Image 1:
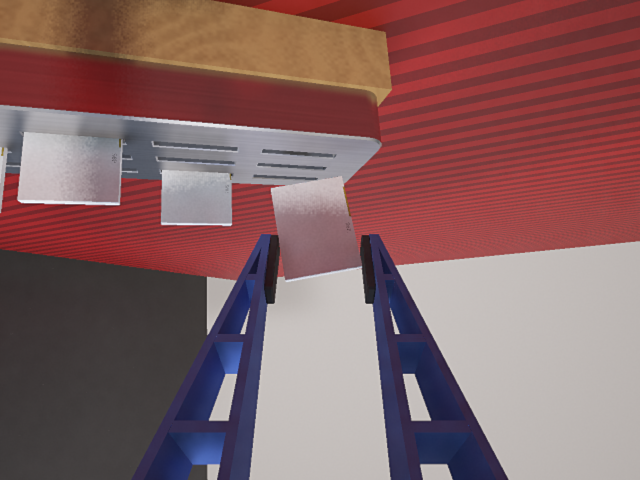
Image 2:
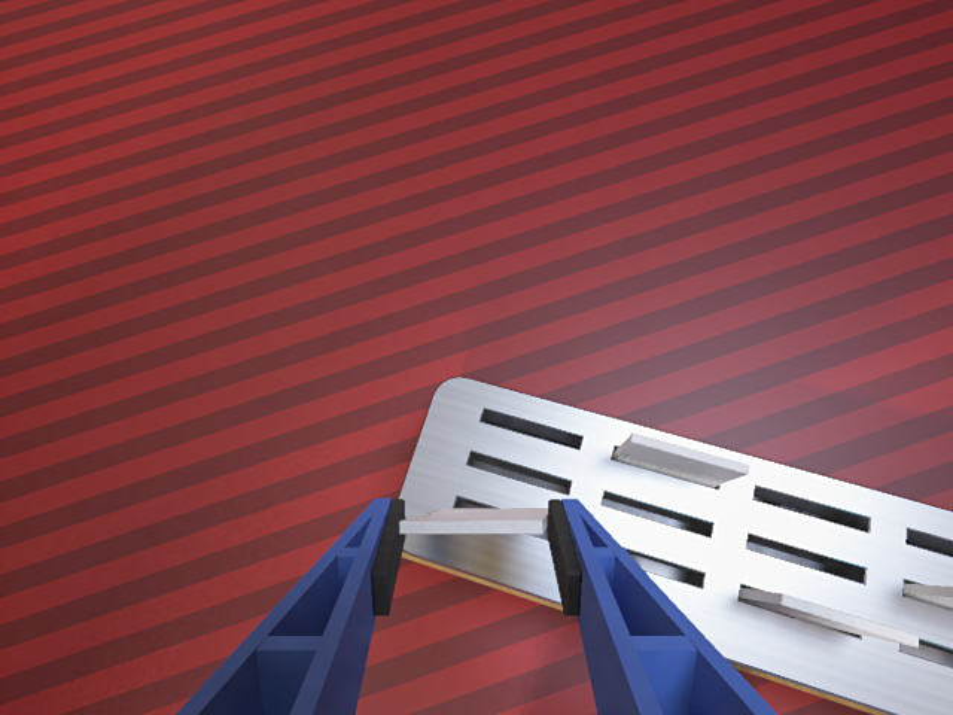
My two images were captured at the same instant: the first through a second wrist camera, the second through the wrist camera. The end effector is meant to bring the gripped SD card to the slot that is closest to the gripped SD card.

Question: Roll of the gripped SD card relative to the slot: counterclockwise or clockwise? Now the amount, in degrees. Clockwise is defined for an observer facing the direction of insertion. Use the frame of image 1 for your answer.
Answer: 17 degrees counterclockwise
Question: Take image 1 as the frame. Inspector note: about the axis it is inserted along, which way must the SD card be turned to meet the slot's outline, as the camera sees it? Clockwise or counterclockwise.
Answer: clockwise
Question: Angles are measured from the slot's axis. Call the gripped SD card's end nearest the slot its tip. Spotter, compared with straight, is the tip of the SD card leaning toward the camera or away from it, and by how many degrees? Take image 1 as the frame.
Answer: Away from the camera, 8°
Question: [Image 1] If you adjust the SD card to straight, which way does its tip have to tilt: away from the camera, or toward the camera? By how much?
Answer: Toward the camera, 8 degrees
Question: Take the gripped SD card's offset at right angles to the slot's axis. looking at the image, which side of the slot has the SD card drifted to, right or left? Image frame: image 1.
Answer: right
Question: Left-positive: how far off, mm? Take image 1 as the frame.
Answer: -1.8 mm
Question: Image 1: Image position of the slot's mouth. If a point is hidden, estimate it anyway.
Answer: (299,154)
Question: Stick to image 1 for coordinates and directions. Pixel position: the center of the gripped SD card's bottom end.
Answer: (306,183)
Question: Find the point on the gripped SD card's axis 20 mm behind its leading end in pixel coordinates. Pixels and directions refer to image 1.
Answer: (317,238)
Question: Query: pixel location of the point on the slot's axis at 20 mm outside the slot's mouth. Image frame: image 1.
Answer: (302,211)
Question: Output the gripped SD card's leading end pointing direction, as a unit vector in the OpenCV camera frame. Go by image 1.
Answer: [-0.18, -0.93, 0.33]
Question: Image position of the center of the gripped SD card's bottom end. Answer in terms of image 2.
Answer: (497,513)
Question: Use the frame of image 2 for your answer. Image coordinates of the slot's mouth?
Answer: (506,518)
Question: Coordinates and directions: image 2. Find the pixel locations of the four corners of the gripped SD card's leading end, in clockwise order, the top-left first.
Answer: (443,508), (552,507), (552,518), (443,518)
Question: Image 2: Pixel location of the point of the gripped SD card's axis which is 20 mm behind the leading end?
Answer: (481,521)
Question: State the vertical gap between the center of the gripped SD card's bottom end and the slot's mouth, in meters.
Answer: 0.0103
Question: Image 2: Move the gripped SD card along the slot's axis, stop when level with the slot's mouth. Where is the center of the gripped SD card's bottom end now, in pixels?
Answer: (498,516)
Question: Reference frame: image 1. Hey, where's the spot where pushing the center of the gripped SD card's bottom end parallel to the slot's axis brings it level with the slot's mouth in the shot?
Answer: (304,154)
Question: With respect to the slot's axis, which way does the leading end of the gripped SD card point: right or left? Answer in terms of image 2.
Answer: right
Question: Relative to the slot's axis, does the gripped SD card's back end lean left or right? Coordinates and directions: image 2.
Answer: left
